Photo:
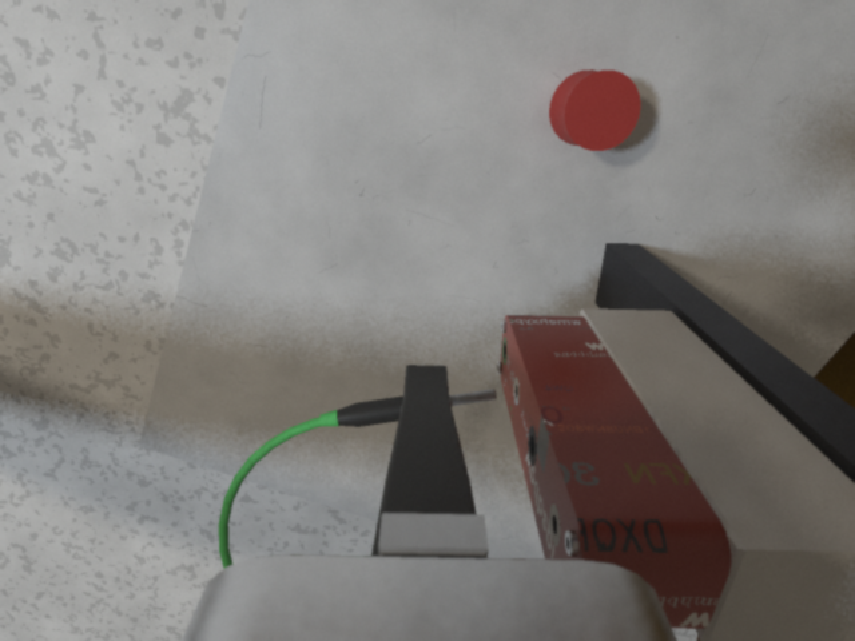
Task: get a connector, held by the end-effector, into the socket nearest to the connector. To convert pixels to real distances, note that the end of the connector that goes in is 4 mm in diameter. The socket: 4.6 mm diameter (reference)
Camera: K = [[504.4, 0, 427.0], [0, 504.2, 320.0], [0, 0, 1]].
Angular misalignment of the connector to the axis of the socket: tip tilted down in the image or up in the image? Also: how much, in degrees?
up, 10°
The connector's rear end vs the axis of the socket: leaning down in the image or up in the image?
down
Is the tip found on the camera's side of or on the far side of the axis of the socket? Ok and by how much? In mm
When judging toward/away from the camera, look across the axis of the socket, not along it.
Can't tell exactly from this view: probably between 1.0 mm to the camera's side and 10.0 mm to the far side. I'd look again from closer, or from another side.
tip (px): (495, 394)
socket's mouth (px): (516, 391)
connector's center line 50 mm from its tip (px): (357, 414)
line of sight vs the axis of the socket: 79°
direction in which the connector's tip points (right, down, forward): [0.99, -0.14, 0.06]
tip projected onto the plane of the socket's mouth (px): (515, 394)
